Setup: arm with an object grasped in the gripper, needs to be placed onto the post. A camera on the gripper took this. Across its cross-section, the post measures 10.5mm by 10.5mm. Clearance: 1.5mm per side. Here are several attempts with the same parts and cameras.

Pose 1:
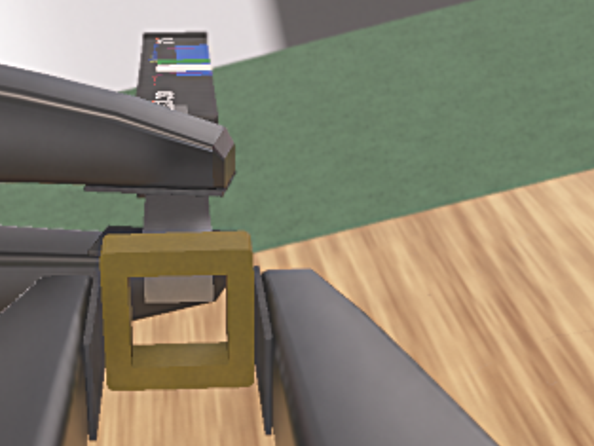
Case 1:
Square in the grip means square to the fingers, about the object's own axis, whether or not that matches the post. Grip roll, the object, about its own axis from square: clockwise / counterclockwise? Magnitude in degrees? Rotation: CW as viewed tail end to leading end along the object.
0 degrees
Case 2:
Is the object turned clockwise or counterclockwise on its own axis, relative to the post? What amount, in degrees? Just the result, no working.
0 degrees
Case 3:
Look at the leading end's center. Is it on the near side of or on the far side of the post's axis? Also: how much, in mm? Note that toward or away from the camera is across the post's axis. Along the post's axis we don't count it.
0 mm
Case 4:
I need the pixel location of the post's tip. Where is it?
[178, 270]
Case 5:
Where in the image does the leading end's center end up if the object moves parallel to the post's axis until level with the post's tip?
[178, 270]

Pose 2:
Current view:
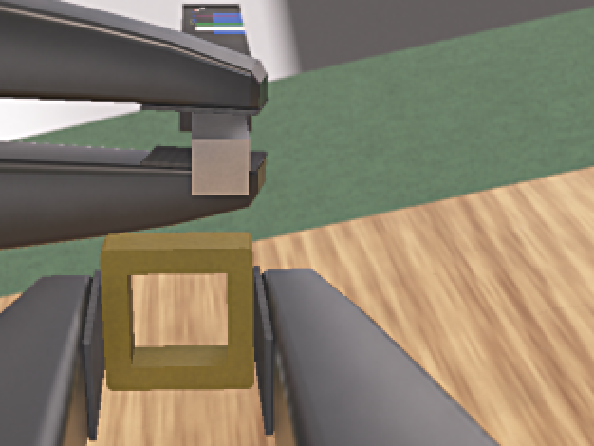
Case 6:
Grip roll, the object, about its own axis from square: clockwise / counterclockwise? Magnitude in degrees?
0 degrees
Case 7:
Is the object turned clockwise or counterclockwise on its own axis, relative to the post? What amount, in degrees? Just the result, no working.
1 degree counterclockwise
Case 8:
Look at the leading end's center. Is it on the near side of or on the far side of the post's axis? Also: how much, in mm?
5 mm to the far side
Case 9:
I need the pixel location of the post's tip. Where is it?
[220, 167]
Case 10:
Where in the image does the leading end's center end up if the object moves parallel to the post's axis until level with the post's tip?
[183, 195]

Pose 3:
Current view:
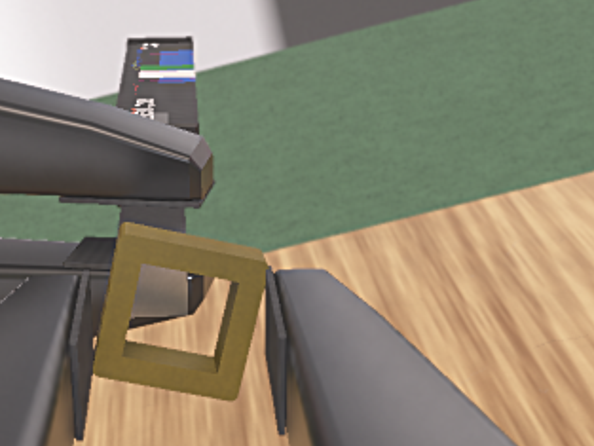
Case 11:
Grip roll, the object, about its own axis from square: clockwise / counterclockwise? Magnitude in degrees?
14 degrees clockwise
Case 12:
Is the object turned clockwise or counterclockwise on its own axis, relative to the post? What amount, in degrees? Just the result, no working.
14 degrees clockwise
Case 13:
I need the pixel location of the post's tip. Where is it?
[152, 284]
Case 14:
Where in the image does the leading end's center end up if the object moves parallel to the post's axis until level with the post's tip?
[177, 284]

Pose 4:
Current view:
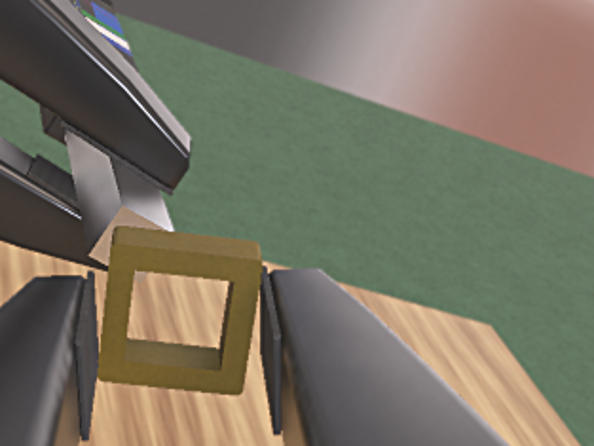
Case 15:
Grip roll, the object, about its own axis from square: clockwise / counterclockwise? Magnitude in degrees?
9 degrees clockwise
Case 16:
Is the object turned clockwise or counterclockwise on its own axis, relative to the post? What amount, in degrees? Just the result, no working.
26 degrees counterclockwise
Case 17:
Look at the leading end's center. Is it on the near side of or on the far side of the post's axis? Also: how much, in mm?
4 mm to the near side
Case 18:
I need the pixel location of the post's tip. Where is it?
[131, 245]
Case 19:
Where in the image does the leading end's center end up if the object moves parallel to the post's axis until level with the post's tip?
[150, 214]

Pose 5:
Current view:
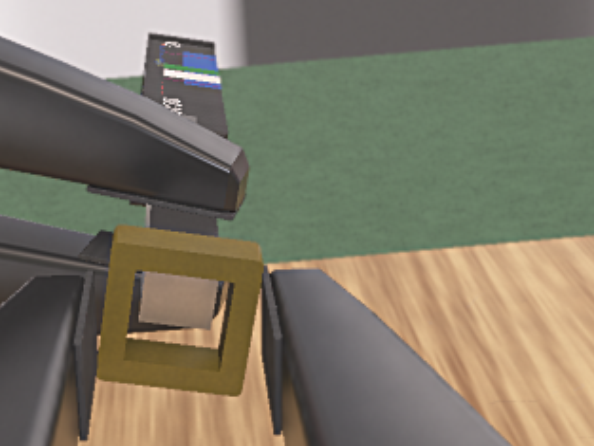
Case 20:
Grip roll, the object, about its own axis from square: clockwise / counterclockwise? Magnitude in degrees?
10 degrees clockwise
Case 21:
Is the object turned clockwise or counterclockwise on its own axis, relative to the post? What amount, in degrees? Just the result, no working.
0 degrees
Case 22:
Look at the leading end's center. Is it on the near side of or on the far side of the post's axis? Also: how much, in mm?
1 mm to the far side
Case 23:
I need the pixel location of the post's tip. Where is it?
[179, 292]
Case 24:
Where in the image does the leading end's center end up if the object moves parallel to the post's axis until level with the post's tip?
[178, 299]

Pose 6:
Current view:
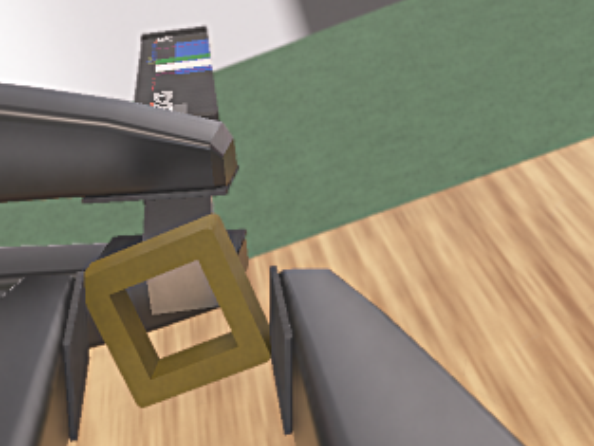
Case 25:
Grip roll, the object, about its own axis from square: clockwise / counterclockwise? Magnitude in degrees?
23 degrees counterclockwise
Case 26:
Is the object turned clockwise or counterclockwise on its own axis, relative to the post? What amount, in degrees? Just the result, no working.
18 degrees counterclockwise
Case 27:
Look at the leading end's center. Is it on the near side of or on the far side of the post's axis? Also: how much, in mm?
2 mm to the far side
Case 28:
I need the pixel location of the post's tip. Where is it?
[182, 277]
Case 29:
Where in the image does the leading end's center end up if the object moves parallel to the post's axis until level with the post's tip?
[181, 292]

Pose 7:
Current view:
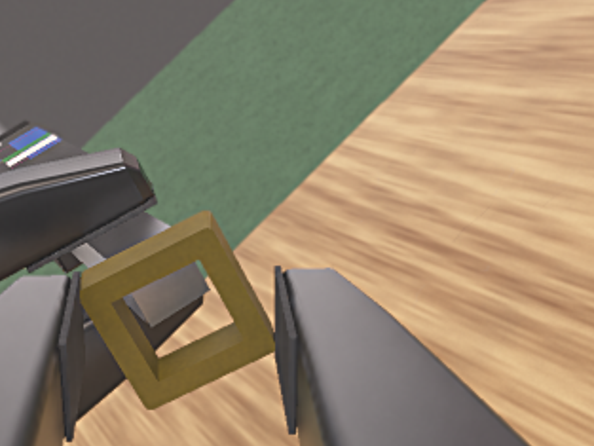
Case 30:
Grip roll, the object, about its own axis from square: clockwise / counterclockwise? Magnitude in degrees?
26 degrees counterclockwise
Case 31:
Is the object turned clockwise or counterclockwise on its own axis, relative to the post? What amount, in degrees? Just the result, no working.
0 degrees
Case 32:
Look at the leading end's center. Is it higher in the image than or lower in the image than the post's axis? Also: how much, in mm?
2 mm lower
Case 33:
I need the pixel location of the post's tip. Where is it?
[164, 279]
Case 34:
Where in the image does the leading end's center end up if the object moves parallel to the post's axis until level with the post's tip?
[167, 291]

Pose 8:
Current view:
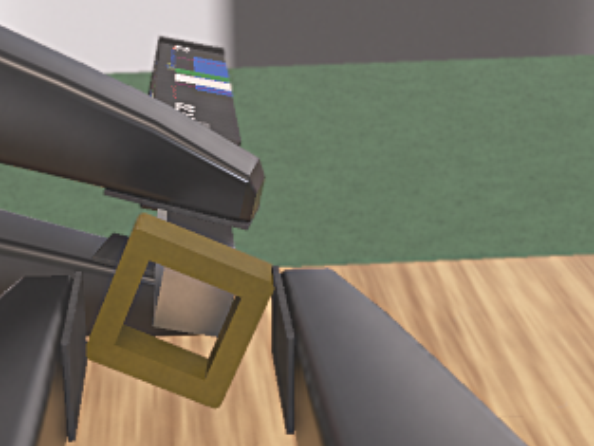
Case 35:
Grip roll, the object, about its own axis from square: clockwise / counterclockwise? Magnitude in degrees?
23 degrees clockwise
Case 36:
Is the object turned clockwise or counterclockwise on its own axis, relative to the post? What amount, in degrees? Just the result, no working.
11 degrees clockwise
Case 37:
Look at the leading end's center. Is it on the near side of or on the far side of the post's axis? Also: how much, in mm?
0 mm
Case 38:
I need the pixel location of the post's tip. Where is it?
[195, 299]
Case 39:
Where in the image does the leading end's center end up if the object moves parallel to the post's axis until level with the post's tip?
[182, 297]
